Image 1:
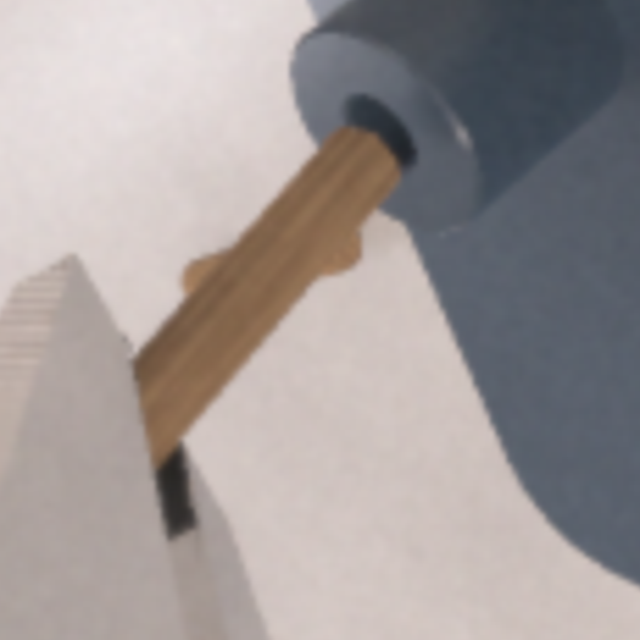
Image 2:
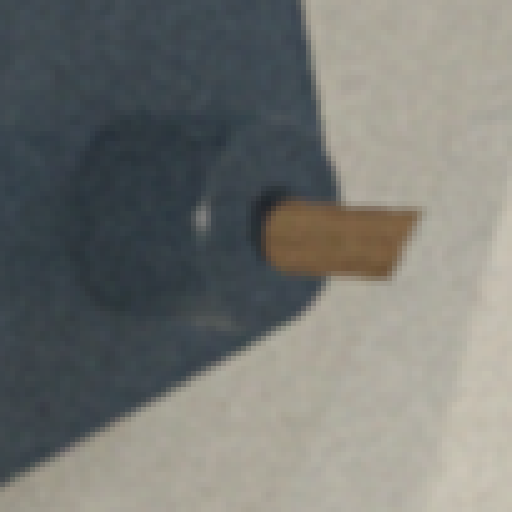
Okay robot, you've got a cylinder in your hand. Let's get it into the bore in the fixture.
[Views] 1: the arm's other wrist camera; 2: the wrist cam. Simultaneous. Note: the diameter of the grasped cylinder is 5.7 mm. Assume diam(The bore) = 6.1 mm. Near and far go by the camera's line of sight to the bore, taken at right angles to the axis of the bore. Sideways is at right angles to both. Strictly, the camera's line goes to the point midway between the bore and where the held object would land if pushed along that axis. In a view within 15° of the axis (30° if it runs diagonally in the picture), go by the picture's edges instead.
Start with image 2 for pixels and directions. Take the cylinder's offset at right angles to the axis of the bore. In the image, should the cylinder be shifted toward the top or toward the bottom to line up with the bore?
Toward the top
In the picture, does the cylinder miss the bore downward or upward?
It misses downward in the picture.
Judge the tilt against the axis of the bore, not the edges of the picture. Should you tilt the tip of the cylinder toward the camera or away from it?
toward
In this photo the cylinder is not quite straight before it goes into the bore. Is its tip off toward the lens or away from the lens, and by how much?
Away from the lens, 9°
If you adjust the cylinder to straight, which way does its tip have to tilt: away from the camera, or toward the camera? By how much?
Toward the camera, 9 degrees
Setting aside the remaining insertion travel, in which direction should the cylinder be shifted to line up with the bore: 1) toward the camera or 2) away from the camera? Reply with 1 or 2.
2
